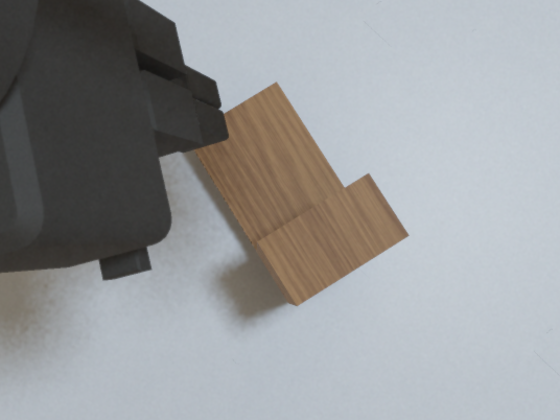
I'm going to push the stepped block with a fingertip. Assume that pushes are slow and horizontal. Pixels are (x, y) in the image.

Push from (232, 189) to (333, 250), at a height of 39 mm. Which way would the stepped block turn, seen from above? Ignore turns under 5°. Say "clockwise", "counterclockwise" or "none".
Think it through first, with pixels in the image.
In the image, it goes mostly right.
The center of mass is at (305, 219).
The push's line passes below the center of mass.
Pushing right, below the center of mass, turns it counterclockwise.
Answer: counterclockwise
